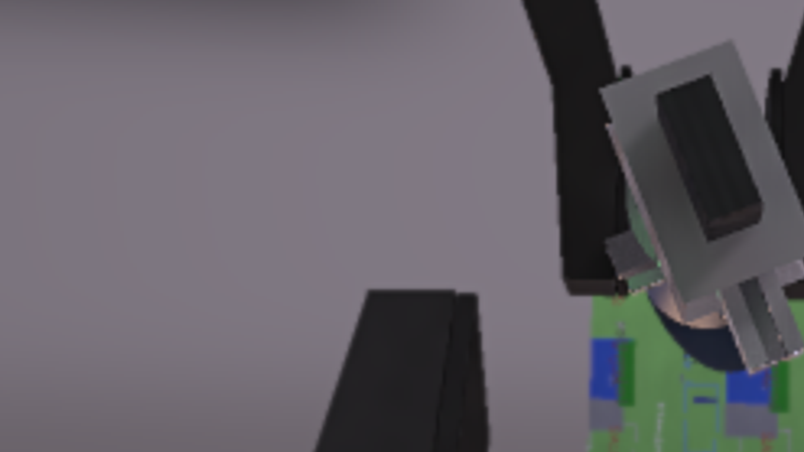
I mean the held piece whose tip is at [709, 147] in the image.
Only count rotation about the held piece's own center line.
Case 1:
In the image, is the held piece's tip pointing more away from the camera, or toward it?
Toward

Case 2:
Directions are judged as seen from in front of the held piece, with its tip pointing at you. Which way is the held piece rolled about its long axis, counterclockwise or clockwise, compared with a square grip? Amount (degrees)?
Counterclockwise, 22 degrees

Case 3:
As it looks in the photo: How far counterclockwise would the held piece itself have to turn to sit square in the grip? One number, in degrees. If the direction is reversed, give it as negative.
-22
